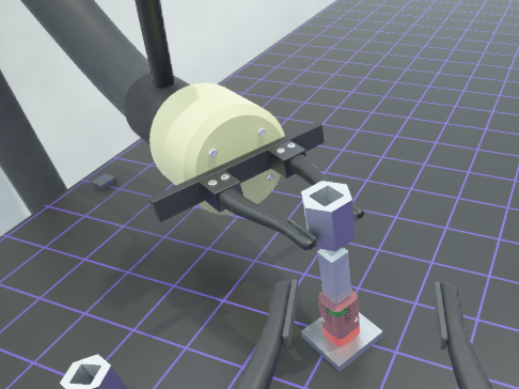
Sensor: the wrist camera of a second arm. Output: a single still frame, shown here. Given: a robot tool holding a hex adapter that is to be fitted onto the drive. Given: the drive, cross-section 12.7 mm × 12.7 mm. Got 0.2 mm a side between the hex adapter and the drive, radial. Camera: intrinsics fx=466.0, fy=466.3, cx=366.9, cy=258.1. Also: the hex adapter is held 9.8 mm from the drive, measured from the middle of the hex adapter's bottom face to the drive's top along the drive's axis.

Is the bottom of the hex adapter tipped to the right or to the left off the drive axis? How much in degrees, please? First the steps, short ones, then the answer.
Bottom at (330, 235)
20 mm back along its center line: (327, 205)
If it were straight, that would be at (327, 205)
The difference has a component of 0.0 px to the left
At about 1.97 px/mm, that's 0.0 / 1.97 = 0.0 mm
Its tail end leans asin(0.0 / 20) = 0° that way
Final answer: 0°

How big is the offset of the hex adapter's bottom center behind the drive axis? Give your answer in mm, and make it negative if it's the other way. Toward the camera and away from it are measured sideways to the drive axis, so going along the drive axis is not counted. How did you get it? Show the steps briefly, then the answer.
Bottom at (330, 235), drive at (332, 248)
Gap along the axis ≈ 9.8 mm
Pushed straight on, it lands at (332, 248)
Its miss has a component of 0.0 px away from the viewer
Scale that way ≈ 1.21 px/mm
Offset = 0.0 / 1.21 = 0.0 mm
Final answer: 0.0
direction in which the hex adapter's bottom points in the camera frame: [0.03, 0.72, 0.69]
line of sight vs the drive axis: 48°
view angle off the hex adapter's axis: 49°
